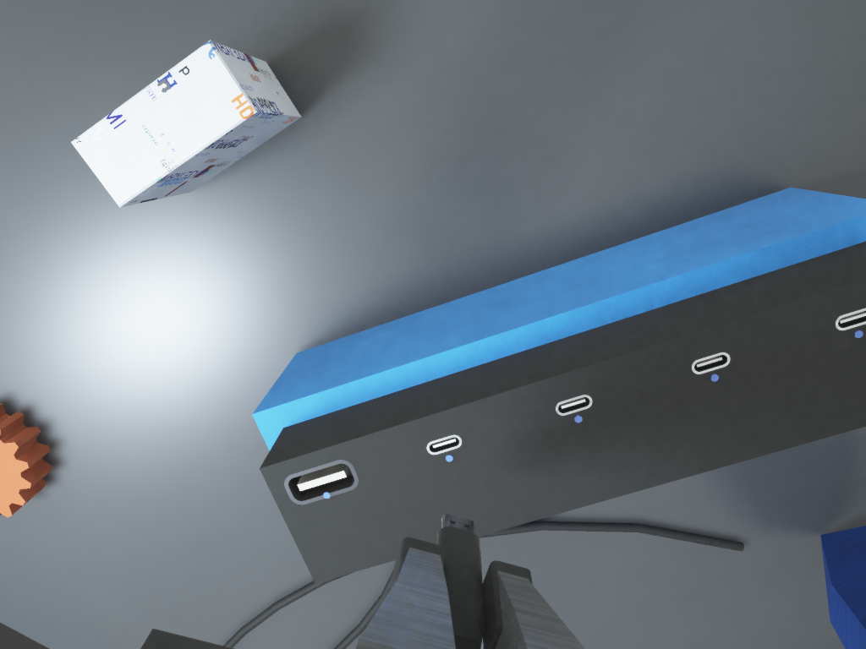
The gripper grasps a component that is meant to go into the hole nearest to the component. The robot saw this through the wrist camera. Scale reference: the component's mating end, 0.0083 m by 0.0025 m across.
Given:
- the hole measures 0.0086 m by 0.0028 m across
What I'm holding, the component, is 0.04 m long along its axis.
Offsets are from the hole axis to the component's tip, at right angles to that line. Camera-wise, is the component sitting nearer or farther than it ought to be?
farther
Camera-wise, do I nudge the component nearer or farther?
nearer
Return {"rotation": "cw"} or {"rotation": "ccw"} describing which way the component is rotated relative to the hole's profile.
{"rotation": "cw"}
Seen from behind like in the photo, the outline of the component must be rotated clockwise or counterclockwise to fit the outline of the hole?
counterclockwise
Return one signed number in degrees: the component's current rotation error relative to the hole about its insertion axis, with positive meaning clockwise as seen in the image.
36
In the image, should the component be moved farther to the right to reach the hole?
No
